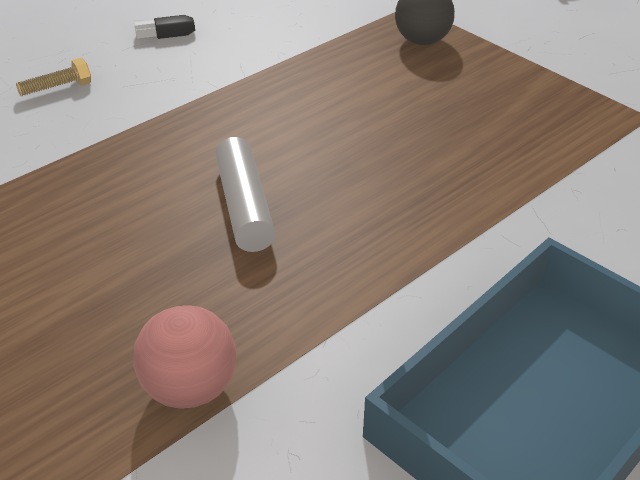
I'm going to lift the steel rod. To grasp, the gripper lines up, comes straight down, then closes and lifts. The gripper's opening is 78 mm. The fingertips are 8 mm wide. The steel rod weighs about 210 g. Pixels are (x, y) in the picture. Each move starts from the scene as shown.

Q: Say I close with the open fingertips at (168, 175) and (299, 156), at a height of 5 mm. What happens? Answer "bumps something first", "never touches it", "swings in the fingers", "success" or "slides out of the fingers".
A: success

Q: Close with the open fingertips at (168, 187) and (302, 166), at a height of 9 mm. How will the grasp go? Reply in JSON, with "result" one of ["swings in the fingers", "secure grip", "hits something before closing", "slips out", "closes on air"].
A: {"result": "secure grip"}

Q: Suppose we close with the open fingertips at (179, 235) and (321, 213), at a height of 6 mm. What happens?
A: It's held firmly, and lifts cleanly.

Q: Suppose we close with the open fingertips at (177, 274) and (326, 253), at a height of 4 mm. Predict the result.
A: The fingers miss it, and close on air.

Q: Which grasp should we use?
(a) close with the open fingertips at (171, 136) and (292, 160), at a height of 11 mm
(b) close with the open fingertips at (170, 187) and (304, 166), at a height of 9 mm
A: (b)

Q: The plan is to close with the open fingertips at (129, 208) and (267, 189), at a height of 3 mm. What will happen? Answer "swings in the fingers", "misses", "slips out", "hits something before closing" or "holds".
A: holds

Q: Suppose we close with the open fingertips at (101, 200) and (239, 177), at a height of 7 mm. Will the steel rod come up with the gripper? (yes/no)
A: no

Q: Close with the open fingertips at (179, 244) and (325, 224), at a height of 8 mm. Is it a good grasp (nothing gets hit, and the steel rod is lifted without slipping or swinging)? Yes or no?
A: Yes
